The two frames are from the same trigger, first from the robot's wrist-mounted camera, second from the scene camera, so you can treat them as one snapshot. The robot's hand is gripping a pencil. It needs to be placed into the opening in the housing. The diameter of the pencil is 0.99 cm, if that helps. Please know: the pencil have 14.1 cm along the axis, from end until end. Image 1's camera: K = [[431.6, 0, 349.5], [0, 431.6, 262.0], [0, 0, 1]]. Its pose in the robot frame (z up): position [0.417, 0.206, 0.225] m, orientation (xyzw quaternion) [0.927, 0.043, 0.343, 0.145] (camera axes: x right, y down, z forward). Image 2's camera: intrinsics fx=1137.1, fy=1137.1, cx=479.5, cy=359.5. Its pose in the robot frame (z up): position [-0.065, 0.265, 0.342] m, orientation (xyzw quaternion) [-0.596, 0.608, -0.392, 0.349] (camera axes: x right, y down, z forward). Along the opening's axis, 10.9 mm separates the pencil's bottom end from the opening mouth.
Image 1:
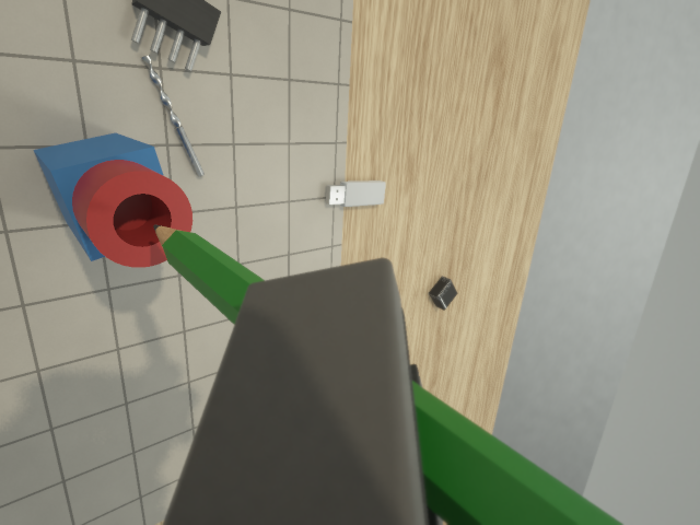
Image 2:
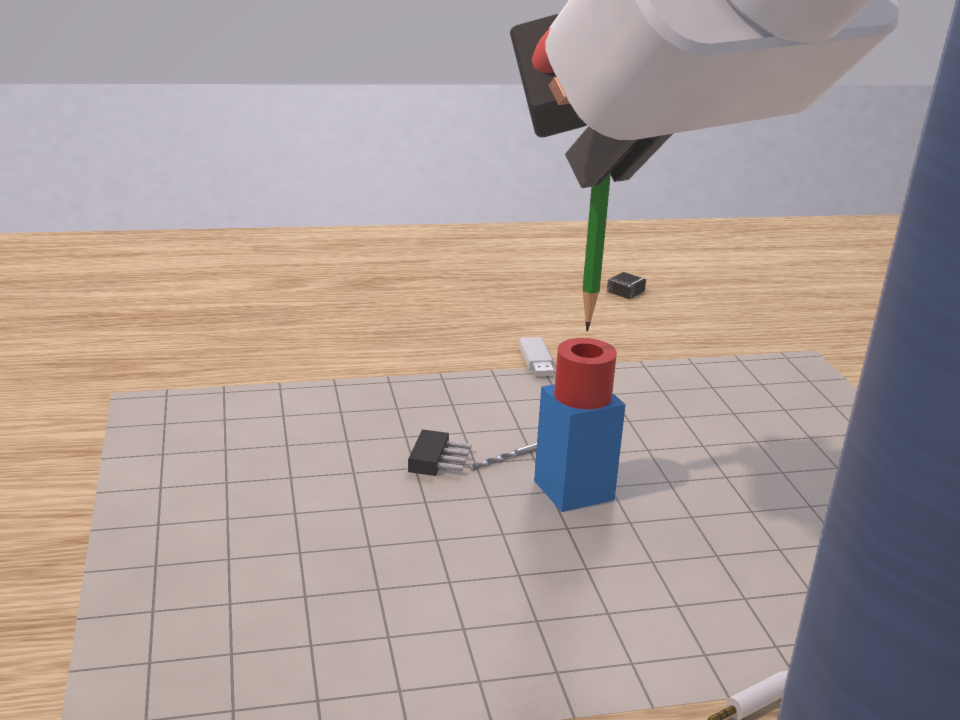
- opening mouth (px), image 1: (143, 220)
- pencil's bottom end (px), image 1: (155, 226)
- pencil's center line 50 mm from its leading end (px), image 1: (226, 283)
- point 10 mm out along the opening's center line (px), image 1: (152, 228)
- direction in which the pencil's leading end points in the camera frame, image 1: [-0.62, -0.30, 0.72]
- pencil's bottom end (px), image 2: (587, 331)
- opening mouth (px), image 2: (587, 350)
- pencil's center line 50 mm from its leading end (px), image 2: (595, 238)
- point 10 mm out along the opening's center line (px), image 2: (588, 333)
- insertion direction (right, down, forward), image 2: [-0.04, 0.89, 0.45]
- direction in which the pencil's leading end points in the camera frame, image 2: [-0.04, 0.89, 0.45]
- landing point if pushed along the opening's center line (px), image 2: (585, 350)
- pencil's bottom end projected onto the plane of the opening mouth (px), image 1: (144, 217)
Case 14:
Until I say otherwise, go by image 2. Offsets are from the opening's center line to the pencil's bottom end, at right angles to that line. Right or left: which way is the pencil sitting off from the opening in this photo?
left
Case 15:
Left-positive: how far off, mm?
0.9 mm
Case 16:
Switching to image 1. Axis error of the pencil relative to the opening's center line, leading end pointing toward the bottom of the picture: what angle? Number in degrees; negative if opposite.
0
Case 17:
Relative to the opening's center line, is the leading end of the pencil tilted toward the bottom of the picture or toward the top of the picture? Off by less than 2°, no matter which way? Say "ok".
ok
